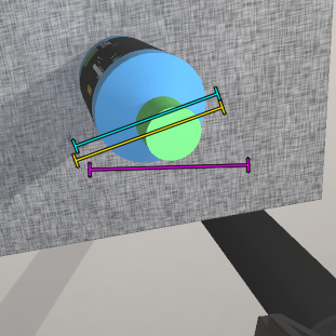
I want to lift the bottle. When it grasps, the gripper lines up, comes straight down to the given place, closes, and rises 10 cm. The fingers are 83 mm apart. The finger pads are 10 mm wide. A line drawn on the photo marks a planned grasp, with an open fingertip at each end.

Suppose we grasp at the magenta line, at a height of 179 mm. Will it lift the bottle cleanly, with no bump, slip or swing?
No
